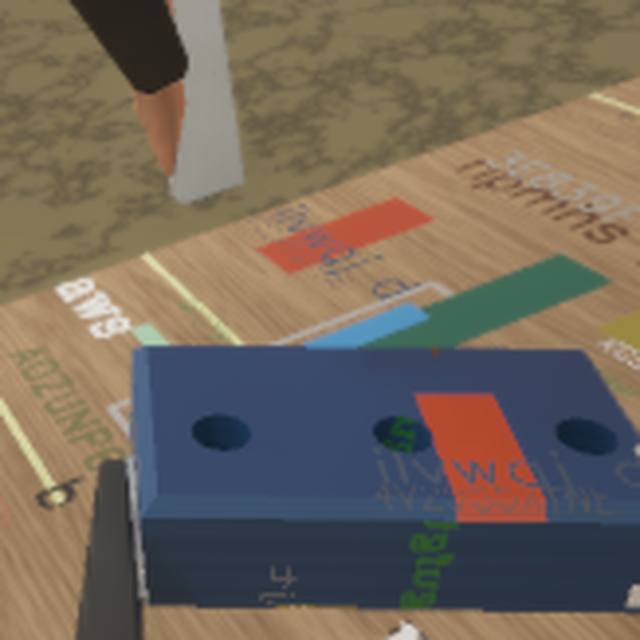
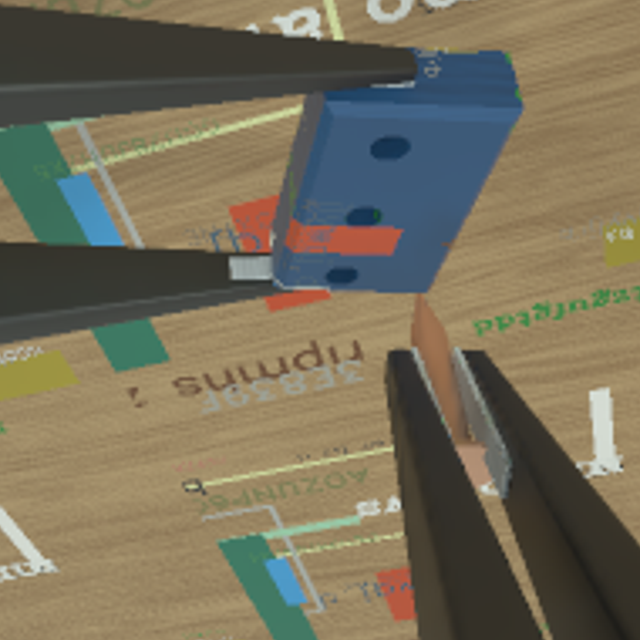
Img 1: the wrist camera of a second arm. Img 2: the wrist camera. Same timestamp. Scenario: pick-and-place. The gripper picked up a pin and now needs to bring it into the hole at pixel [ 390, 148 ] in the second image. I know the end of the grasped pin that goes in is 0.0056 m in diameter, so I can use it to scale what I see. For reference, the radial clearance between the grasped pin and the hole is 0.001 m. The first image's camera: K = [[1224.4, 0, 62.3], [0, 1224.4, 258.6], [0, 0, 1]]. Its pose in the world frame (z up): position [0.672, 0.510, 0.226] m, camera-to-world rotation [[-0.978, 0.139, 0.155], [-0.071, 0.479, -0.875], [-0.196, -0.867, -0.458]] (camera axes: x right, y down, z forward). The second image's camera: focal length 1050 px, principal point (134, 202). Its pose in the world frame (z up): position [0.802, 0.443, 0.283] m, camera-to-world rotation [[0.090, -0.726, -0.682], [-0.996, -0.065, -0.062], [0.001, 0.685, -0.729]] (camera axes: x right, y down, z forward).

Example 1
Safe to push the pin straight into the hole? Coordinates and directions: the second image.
Not yet. Swing the pin's back end 2° left and 9° away from the camera, pivoting on its tip. Move the pin 1 mm left and 8 mm away from the camera. Then guide it straight in.
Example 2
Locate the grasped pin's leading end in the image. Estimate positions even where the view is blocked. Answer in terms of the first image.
(170, 175)
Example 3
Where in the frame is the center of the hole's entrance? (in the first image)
(221, 432)
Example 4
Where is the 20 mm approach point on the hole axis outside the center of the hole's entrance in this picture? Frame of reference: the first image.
(231, 295)
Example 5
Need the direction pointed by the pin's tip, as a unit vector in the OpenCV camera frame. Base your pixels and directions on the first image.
[0.17, 0.86, 0.48]
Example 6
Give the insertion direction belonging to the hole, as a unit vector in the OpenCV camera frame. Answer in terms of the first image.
[0.00, 0.88, 0.48]
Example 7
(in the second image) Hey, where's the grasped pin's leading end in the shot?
(418, 293)
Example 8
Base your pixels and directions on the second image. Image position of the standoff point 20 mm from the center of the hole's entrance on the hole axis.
(404, 237)
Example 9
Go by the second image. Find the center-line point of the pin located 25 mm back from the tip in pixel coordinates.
(448, 426)
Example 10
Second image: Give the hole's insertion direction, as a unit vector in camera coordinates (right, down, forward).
[0.02, -0.81, 0.58]
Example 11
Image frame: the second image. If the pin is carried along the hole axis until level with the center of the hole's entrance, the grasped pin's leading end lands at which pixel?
(390, 120)
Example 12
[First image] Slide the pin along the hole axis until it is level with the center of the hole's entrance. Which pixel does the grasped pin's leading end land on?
(158, 440)
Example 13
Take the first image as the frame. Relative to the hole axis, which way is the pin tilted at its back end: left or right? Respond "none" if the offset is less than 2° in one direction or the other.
Left
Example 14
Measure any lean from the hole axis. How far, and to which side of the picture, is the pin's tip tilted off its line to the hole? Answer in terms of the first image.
10° to the right
